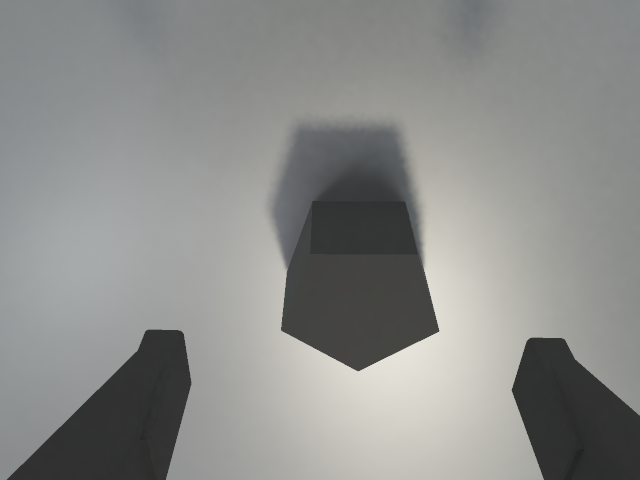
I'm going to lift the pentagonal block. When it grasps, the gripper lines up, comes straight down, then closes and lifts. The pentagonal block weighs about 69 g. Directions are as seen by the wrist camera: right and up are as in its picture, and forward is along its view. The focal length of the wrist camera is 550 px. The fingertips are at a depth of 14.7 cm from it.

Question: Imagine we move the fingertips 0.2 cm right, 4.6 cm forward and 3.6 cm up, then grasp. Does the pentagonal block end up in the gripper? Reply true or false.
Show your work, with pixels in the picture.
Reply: Open fingertips: [225, 227] and [477, 233]
Their height above the table: 2.1 cm
Way in: clear.
The fingers overlap it by 1.4 cm from their tips.
Width at the pads: 4.0 cm
Once gripped, the pads press on it about 20° from head-on.
Weight: about 69 g
Center of mass: [358, 280], 2.2 cm horizontally from the middle of where it's gripped
The pads can hold that.
Answer: true

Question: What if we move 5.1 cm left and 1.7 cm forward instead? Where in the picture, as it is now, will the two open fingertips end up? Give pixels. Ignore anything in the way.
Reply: [31, 345] and [326, 351]
